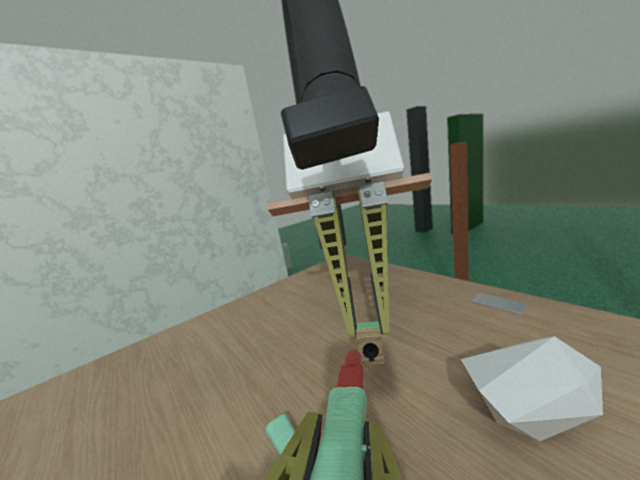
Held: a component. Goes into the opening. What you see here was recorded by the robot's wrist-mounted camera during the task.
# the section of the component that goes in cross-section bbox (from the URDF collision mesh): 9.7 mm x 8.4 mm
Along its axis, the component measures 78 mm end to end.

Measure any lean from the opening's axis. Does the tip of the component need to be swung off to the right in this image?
No.
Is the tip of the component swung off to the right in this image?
Yes.
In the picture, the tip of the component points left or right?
right
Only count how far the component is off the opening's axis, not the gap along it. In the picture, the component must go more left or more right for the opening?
More right
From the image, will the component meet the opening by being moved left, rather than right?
No
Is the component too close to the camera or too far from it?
Too close
